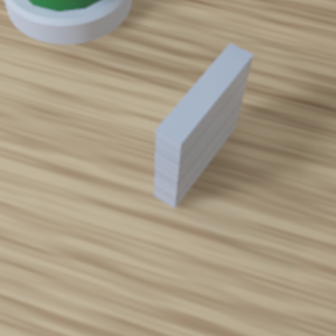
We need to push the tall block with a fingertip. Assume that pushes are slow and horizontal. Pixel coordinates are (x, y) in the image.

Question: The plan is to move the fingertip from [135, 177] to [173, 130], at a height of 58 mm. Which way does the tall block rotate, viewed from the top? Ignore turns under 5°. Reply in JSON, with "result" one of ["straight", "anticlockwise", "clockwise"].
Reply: {"result": "straight"}
